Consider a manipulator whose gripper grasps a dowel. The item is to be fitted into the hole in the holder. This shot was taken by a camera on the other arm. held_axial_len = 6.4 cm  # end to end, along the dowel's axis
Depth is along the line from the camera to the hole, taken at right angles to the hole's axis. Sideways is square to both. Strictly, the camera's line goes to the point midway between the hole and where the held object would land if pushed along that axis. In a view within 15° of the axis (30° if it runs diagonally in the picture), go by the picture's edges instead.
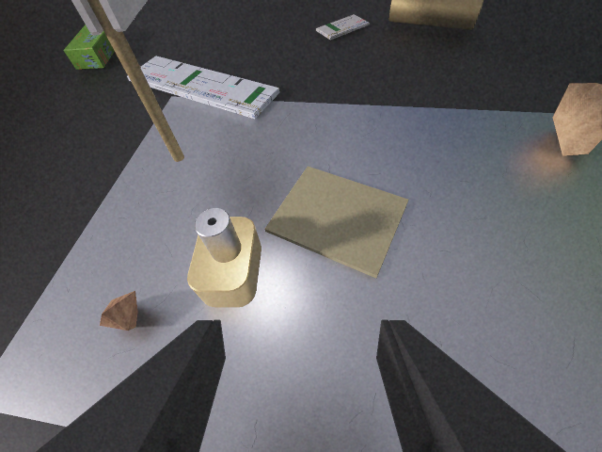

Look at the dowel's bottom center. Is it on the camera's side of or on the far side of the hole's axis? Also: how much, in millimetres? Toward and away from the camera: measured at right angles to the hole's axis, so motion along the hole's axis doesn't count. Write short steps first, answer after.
Bottom at (179, 157), hole at (211, 221)
Gap along the axis ≈ 41.5 mm
Pushed straight in, it lands at (212, 221)
Its miss has a component of 0.1 px towards the camera
Scale that way ≈ 1.6 px/mm
Offset = 0.1 / 1.6 = 0.1 mm
Final answer: 0.1 mm to the camera's side

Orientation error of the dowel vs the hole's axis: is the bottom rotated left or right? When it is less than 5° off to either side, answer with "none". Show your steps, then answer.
Bottom at (179, 157)
30 mm back along its center line: (139, 81)
If it were straight, that would be at (139, 81)
The difference has a component of 0.1 px left
At about 3.57 px/mm, that's 0.1 / 3.57 = 0.0 mm
Its rear end leans asin(0.0 / 30) = 0° that way
Final answer: none

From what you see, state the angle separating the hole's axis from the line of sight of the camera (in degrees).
40

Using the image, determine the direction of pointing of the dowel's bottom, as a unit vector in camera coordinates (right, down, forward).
[0.06, 0.56, 0.83]

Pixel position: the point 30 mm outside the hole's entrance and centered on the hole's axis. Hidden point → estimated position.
(189, 178)

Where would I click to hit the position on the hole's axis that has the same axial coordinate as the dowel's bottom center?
(178, 157)
